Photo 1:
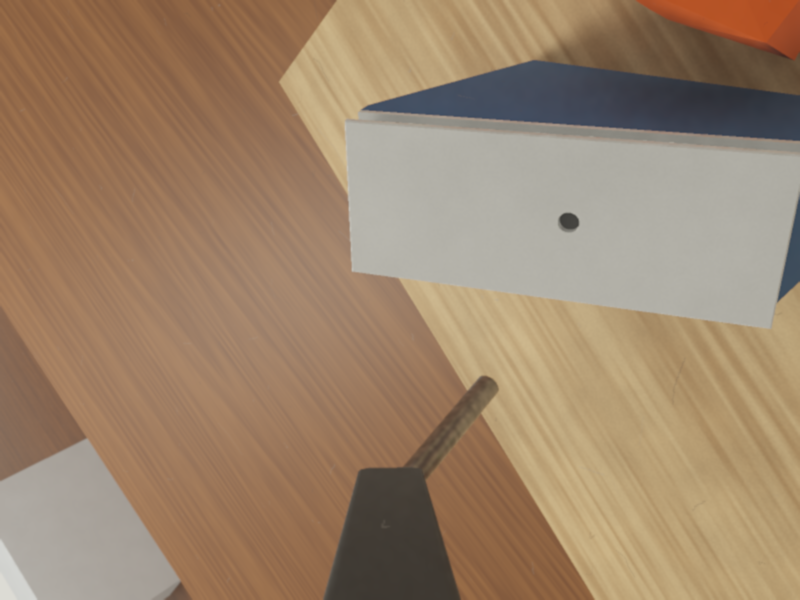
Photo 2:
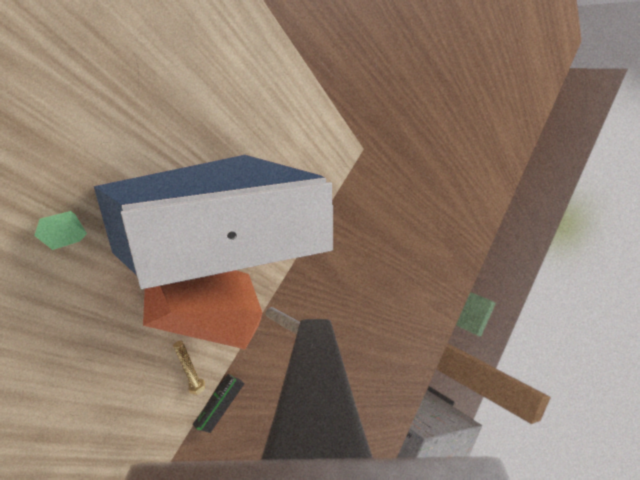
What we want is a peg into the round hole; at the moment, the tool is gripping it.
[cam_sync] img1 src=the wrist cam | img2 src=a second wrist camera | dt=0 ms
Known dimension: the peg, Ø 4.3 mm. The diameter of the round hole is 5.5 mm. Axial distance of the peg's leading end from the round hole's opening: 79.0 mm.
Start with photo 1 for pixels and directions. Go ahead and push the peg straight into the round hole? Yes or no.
No. Tilt the peg's back end 11° to the right and 17° toward the viewer, pivoting on its tip. Shift the peg 0.8 mm toward the viewer. Then slide it straight in.
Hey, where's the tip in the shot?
(489, 383)
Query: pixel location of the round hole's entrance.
(568, 222)
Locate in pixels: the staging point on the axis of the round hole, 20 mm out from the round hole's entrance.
(554, 252)
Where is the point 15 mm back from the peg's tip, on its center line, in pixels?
(443, 438)
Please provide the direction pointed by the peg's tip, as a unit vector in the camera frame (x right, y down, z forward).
[0.57, -0.55, 0.61]
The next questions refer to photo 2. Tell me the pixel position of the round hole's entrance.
(231, 235)
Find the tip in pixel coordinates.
(269, 312)
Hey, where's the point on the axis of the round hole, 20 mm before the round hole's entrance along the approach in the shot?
(239, 250)
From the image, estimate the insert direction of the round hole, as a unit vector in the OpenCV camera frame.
[-0.37, -0.39, 0.84]
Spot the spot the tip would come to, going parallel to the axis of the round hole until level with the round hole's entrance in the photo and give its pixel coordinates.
(232, 234)
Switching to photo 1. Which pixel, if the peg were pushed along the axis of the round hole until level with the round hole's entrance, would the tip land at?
(567, 225)
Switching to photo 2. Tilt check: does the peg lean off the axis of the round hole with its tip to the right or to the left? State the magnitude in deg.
19° left
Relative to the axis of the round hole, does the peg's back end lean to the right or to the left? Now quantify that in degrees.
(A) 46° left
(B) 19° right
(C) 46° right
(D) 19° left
B
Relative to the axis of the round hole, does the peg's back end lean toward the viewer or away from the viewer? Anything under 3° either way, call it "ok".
toward
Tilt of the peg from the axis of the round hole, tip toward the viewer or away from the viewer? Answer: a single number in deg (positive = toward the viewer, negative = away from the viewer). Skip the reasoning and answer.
-7
